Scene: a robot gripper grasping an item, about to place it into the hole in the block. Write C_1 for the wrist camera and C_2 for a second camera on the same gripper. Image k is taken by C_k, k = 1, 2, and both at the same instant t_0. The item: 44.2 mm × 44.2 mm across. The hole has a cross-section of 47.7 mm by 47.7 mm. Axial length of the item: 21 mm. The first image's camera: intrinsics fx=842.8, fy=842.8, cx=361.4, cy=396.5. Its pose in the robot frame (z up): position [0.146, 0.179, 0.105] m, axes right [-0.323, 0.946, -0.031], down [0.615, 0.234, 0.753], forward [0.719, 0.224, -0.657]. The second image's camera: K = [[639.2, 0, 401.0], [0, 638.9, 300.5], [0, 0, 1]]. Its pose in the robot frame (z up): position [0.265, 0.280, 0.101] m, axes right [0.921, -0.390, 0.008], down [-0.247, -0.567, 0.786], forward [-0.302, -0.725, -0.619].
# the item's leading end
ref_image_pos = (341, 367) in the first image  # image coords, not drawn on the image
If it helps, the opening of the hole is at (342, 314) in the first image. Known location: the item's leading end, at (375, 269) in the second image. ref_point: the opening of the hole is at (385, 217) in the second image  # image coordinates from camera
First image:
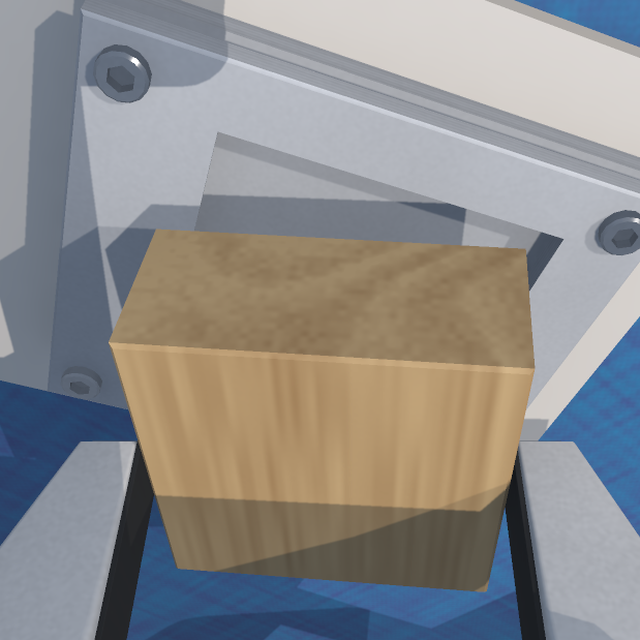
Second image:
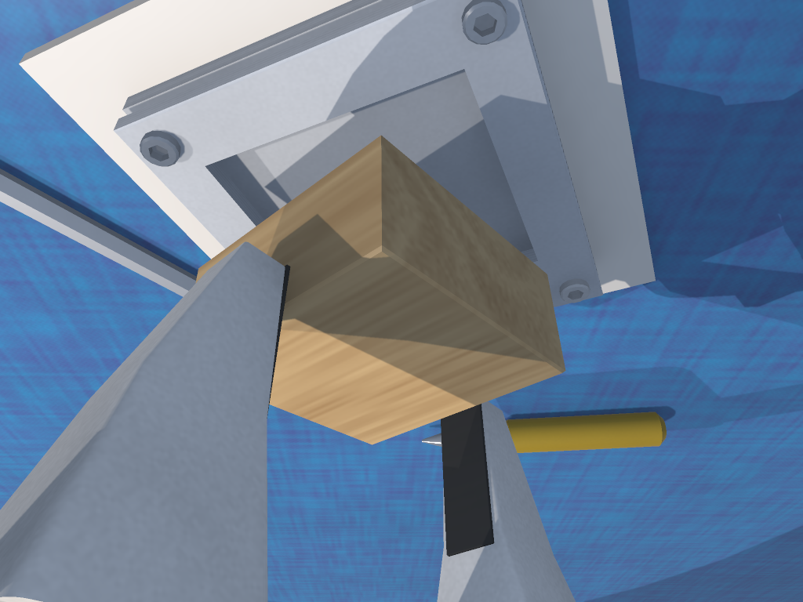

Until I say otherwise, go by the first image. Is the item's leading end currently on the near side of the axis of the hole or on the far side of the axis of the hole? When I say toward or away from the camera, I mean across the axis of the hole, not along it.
Near side
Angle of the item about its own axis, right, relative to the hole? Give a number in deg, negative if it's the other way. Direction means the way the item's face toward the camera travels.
-19
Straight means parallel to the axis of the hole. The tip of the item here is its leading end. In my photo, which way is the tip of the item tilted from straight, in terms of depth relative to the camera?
Away from the camera
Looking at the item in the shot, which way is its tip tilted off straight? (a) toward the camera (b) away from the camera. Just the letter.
b
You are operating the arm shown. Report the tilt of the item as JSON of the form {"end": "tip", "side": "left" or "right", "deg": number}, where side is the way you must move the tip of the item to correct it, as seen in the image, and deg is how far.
{"end": "tip", "side": "left", "deg": 3}
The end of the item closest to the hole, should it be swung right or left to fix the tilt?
It should be swung left.
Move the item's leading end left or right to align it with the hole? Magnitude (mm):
0.4 mm left
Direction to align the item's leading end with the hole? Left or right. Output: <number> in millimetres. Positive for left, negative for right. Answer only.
0.4
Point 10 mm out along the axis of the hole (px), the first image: (339, 363)
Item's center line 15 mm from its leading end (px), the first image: (329, 451)
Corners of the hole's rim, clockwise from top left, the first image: (217, 131), (564, 239), (429, 441), (159, 377)
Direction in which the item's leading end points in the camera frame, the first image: [0.09, -0.73, 0.68]
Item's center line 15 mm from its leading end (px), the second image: (375, 340)
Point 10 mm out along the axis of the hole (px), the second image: (384, 256)
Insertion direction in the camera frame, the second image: [-0.01, -0.79, 0.62]
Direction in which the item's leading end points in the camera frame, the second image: [-0.02, -0.82, 0.57]
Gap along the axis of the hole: 12.4 mm
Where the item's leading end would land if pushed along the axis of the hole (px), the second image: (376, 220)
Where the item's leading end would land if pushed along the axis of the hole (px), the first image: (345, 306)
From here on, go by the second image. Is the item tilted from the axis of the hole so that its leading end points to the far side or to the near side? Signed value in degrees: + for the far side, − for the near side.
-3
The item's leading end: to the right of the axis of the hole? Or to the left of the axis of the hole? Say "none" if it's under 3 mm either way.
none
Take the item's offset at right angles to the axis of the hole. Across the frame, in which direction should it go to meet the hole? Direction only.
right
